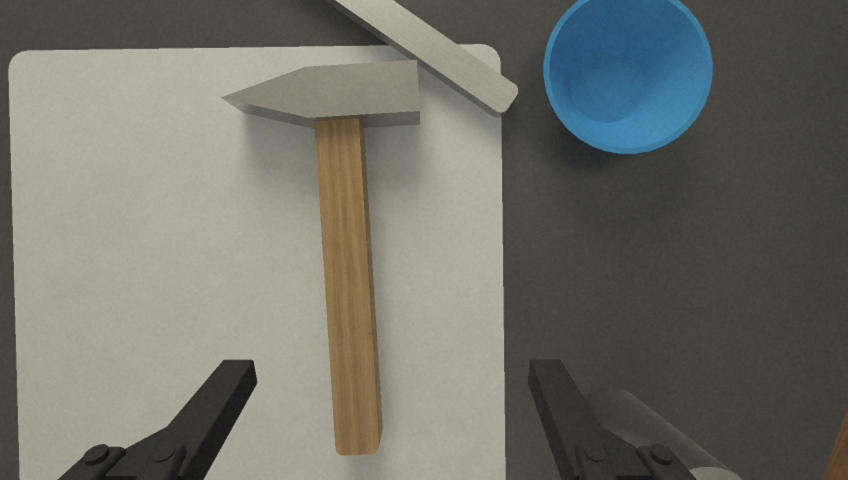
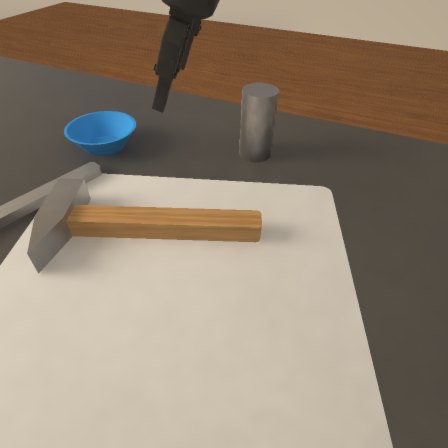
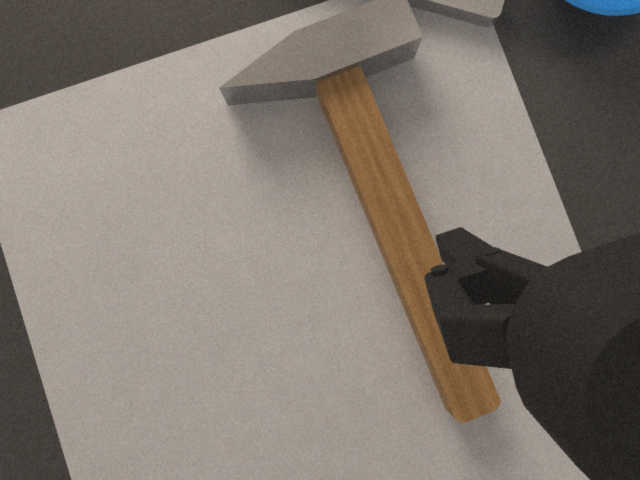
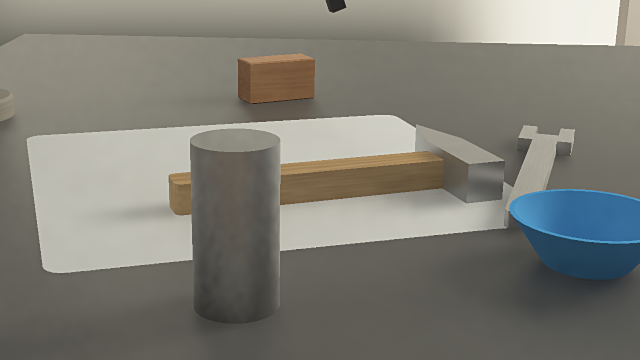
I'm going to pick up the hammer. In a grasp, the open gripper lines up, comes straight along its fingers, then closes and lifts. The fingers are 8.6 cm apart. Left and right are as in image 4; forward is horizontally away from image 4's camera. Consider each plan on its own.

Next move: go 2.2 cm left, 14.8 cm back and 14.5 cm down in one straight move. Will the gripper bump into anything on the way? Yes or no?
Yes

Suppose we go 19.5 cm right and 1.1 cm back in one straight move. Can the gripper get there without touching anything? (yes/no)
yes

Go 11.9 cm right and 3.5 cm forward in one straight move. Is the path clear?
Yes.

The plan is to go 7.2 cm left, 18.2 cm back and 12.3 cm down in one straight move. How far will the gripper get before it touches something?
About 11.2 cm

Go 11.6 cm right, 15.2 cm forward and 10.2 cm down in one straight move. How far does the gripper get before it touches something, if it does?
All the way
